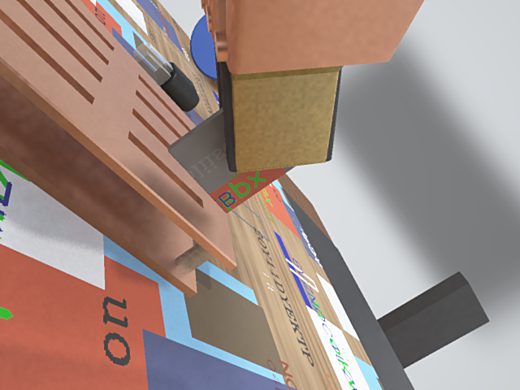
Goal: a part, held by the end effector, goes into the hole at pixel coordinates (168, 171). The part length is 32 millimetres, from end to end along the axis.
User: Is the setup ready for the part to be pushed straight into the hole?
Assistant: No. Tilt the part's tail end 5° closer to the camera, pivoting on its leading end. Twist it 3° clockwise, as seen from its tail end. Move the part 6 mm up in the image and 3 mm closer to the camera. Then push it straight in.
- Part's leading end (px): (198, 182)
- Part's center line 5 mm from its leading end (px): (214, 171)
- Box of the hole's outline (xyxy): [127, 130, 203, 208]
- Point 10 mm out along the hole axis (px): (200, 147)
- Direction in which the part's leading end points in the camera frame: [-0.82, 0.56, 0.12]
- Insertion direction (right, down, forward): [-0.80, 0.56, 0.20]
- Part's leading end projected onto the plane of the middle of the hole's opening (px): (188, 190)
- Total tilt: 5°
